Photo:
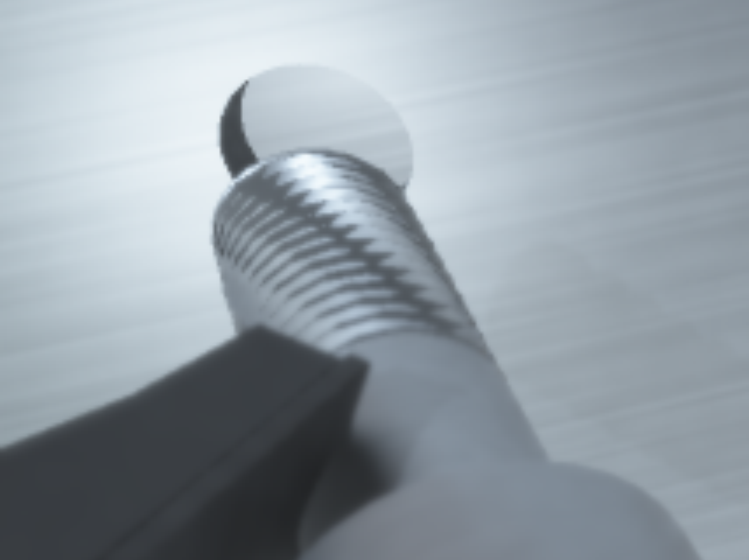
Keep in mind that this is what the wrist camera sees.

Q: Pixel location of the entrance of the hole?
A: (317, 149)

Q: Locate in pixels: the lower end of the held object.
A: (314, 229)

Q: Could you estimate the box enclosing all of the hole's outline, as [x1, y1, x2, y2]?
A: [218, 64, 413, 229]

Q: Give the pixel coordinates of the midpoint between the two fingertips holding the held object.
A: (574, 554)

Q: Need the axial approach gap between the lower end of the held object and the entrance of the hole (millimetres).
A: 11 mm

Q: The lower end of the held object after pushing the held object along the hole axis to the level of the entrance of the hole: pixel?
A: (350, 174)

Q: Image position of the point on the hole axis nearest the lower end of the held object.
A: (278, 202)

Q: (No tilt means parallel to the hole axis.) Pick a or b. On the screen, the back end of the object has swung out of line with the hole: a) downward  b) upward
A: a

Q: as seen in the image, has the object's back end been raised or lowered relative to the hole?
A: it's been lowered.

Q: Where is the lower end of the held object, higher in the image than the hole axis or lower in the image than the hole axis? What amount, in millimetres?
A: Lower, 2 mm

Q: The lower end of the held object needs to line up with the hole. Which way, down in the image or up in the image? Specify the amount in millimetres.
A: Up, 2 mm

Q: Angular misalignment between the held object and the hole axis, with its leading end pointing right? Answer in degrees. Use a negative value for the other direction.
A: -20

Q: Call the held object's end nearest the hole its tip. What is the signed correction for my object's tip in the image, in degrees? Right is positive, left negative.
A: 20°

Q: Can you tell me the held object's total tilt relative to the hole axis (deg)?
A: 21°
